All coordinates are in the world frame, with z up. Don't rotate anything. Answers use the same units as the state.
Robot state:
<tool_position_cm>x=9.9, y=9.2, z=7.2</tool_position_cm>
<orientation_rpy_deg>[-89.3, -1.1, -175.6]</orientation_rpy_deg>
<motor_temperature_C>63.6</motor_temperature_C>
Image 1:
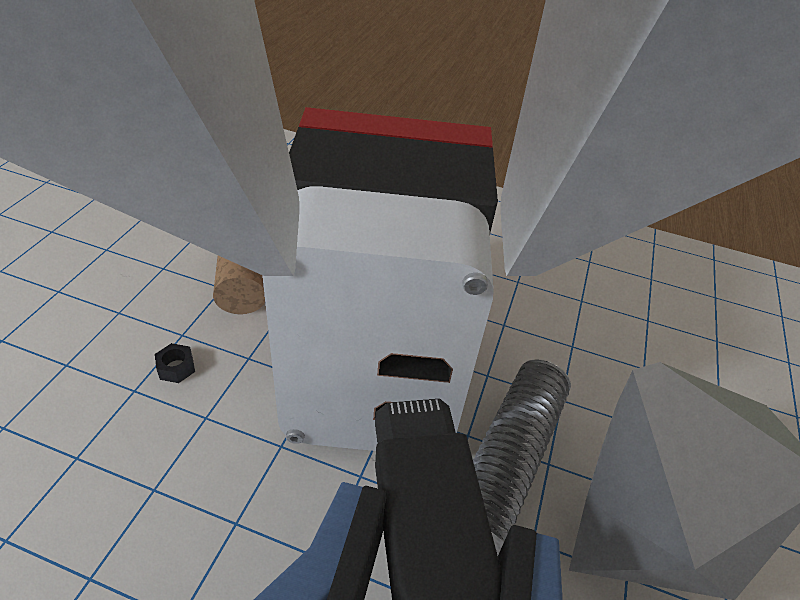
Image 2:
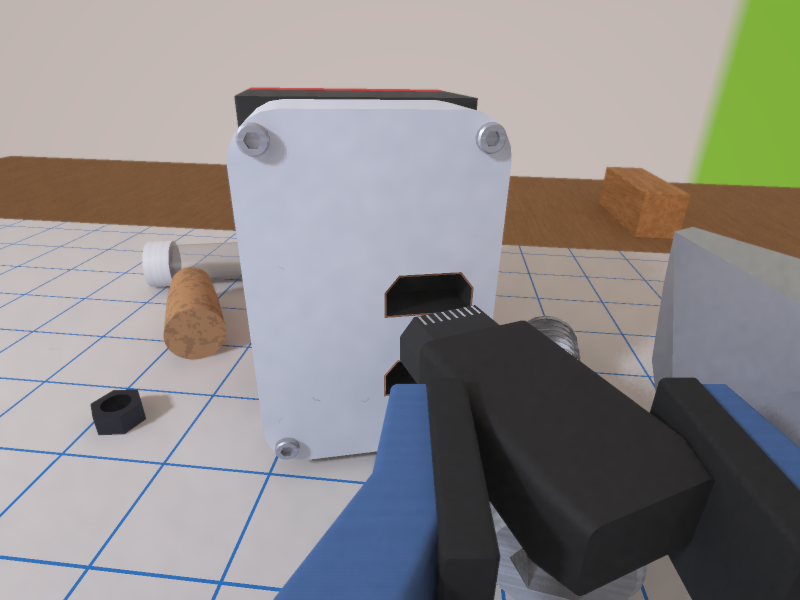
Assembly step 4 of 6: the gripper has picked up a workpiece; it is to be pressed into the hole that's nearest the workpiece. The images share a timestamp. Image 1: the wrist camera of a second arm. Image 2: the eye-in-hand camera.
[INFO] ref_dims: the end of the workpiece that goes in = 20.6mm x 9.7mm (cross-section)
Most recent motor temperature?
63.6 C
